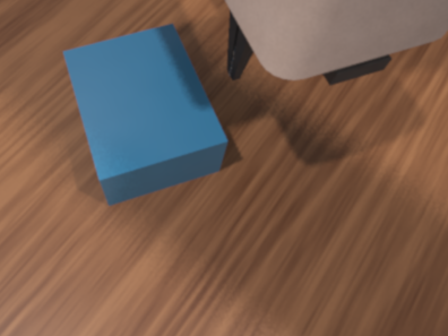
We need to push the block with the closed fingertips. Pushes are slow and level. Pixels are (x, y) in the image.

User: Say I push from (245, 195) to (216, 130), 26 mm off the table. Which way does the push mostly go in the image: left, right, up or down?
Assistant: up

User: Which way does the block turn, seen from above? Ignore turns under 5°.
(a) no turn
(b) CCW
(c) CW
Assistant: b
